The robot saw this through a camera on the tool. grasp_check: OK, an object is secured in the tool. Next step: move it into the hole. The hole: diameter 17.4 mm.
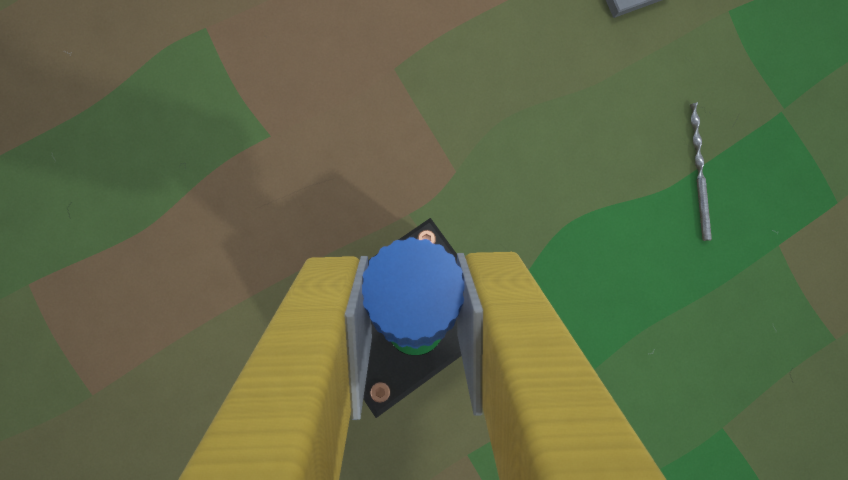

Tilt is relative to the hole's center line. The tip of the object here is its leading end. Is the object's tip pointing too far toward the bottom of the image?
Yes

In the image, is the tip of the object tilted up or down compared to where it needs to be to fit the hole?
down
